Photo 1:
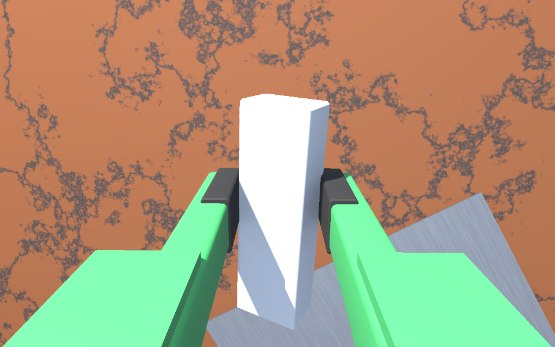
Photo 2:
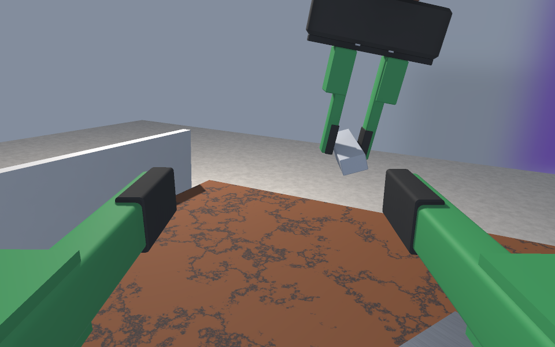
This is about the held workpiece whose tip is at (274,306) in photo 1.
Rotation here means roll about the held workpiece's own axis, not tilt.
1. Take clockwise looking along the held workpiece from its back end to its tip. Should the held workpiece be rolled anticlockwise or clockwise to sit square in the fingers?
Anticlockwise
